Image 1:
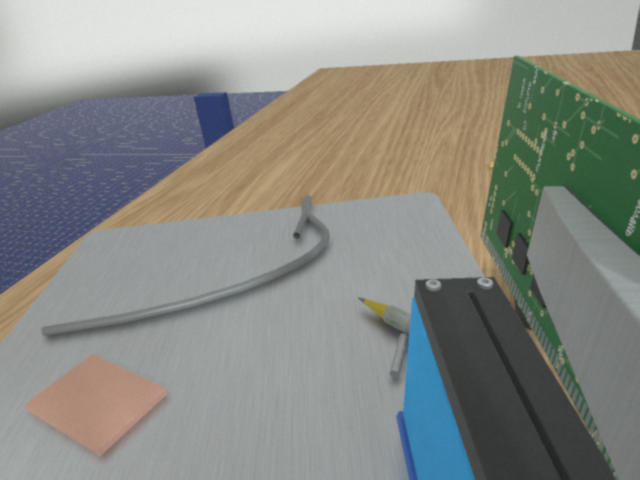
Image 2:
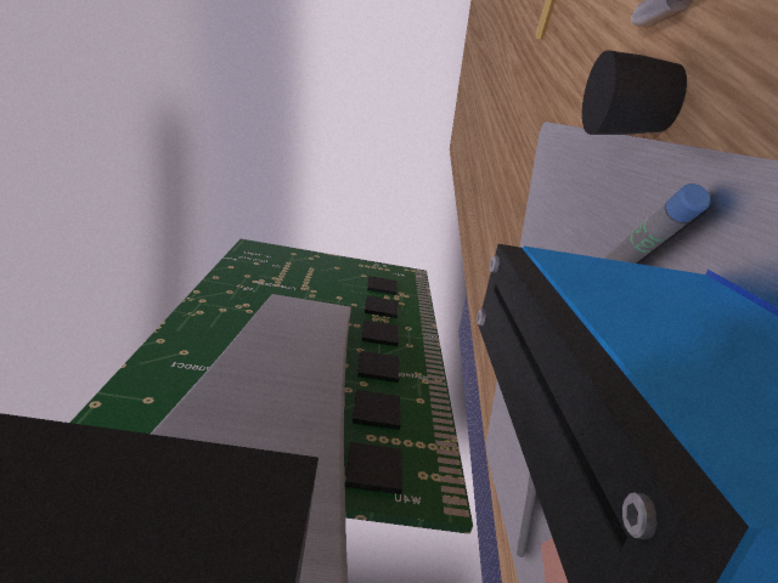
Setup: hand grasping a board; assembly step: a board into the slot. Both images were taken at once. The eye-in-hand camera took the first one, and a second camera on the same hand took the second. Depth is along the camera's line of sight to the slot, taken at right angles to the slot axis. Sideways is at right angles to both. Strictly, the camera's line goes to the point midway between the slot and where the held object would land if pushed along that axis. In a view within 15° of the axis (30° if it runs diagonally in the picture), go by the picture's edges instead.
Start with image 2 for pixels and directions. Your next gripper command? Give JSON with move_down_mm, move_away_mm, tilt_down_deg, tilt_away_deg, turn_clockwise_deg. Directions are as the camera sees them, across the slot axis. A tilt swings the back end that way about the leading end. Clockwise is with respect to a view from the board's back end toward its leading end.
{"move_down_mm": -0.1, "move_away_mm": -0.2, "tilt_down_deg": 1, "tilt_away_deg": 2, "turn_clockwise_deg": -2}
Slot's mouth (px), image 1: [522, 394]
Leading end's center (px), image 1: [536, 332]
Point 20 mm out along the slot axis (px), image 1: [536, 337]
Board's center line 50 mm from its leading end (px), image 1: [589, 143]
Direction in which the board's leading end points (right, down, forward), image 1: [0.00, 0.86, 0.50]
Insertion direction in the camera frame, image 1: [0.02, 0.87, 0.49]
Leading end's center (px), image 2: [440, 350]
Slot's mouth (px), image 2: [532, 363]
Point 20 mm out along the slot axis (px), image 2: [446, 351]
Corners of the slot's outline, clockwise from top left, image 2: [496, 286], [619, 525], [614, 536], [494, 292]
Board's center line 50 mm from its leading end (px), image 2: [217, 315]
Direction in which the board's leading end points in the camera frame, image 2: [0.98, 0.16, 0.08]
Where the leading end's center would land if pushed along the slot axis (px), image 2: [532, 363]
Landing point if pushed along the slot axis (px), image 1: [521, 393]
